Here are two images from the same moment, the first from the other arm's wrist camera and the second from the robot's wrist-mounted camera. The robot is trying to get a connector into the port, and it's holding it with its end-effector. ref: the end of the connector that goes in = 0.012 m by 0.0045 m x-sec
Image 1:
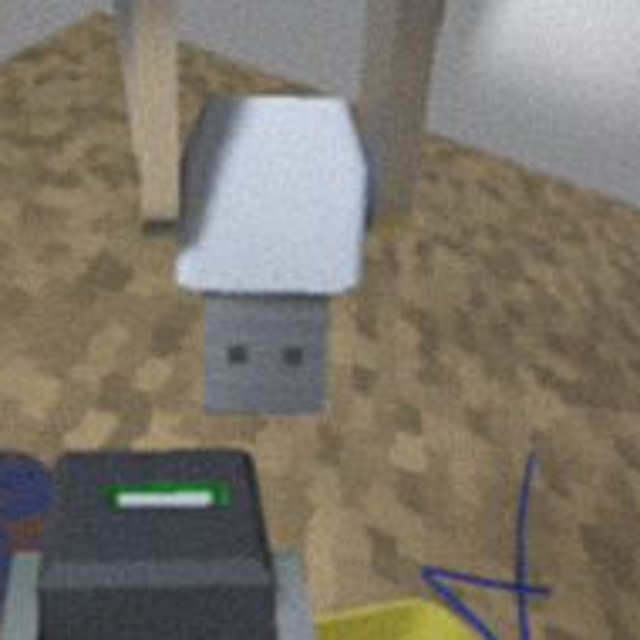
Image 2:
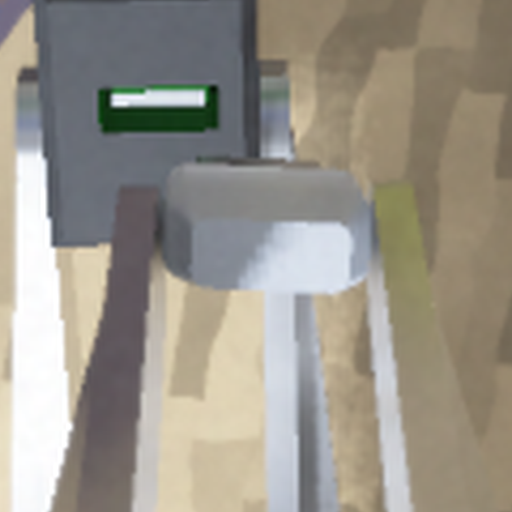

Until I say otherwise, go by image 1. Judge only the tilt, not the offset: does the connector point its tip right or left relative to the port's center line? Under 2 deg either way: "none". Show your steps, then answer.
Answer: Tip at (262, 408)
20 mm back along its center line: (270, 200)
If it were straight, that would be at (267, 206)
The difference has a component of 4.0 px right
At about 10.79 px/mm, that's 4.0 / 10.79 = 0.4 mm
Its rear end leans asin(0.4 / 20) = 1° that way, so its tip points left
So: none
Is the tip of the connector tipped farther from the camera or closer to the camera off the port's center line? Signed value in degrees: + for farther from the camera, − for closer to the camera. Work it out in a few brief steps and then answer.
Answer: If it were straight, the connector would be seen about 67° from end-on
It's seen about 77° from end-on
Its rear end leans 77 - 67 = 10° farther from the camera, so its tip points closer to the camera
So: -10
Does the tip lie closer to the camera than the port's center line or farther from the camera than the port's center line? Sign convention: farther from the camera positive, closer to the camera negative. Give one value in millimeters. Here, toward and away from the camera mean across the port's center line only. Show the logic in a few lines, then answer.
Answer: Image 1: tip at (262, 408), port at (164, 494)
Image 2: tip at (256, 180), port at (159, 109)
Let g be the gap along the axis, d the offset away from image 1's camera, and s the offset to the right in image 1
s ≈ 9.9 mm
In image 1 it looks 8.3 mm out along the axis: 0.9 g + 0.44 d - 0.02 s = 8.3
In image 2 it looks 5.7 mm out along the axis: 0.33 g - 0.94 d - 0.1 s = 5.7
Solving: g = 11.0 mm, d = -3.2 mm
So: -3.2
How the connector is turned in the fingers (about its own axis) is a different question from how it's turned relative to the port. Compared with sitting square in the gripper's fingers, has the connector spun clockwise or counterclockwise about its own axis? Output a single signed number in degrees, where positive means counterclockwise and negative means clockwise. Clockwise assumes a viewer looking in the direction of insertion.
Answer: -4
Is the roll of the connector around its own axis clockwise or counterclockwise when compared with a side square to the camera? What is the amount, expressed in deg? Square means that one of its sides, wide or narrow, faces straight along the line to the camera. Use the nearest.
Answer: 1 deg counterclockwise
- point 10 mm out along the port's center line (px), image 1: (163, 406)
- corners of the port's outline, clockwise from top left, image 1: (105, 484), (223, 482), (225, 504), (104, 506)
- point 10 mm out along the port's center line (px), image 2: (155, 143)
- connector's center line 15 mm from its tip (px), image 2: (263, 215)
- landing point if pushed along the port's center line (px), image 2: (254, 140)
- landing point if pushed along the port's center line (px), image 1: (260, 508)
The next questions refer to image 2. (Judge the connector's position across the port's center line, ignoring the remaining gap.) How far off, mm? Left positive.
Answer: -10.0 mm
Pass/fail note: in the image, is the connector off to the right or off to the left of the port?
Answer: Off to the right
